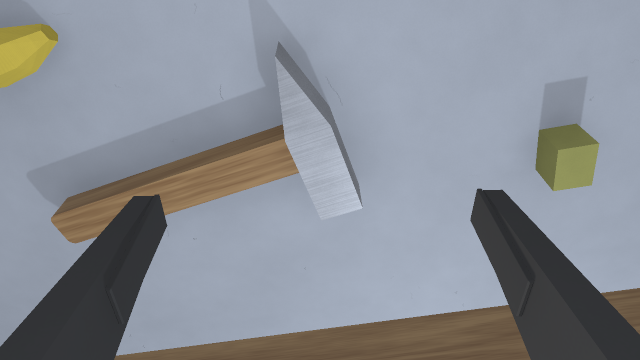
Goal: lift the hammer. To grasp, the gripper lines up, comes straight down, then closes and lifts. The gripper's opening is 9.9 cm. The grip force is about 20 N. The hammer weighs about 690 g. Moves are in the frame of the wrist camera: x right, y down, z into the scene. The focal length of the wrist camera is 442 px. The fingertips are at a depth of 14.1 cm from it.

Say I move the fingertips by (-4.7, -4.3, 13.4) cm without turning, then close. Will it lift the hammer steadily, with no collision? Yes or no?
No

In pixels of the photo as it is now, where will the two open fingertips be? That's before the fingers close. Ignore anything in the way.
(164, 125) and (323, 122)

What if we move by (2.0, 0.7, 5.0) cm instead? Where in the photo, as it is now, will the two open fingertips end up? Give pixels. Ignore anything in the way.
(251, 219) and (480, 215)

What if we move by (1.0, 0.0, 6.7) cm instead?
(234, 200) and (444, 196)

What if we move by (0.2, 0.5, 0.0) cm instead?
(171, 226) and (480, 221)

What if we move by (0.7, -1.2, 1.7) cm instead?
(200, 173) and (475, 168)

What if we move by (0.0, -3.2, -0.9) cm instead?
(153, 105) and (482, 100)

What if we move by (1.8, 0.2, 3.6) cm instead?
(241, 208) and (487, 204)

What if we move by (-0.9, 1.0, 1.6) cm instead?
(152, 235) and (431, 230)

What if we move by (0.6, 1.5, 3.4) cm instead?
(210, 240) and (459, 236)
